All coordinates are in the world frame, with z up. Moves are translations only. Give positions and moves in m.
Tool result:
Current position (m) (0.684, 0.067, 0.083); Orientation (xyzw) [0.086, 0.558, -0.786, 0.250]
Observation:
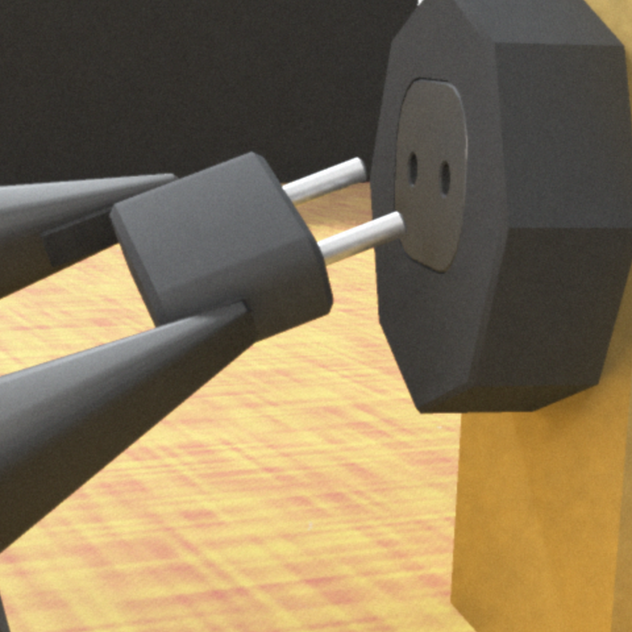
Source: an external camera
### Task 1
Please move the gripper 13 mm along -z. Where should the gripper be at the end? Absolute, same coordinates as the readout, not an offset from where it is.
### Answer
(0.684, 0.067, 0.070)
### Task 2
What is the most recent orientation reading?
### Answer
[0.086, 0.558, -0.786, 0.250]
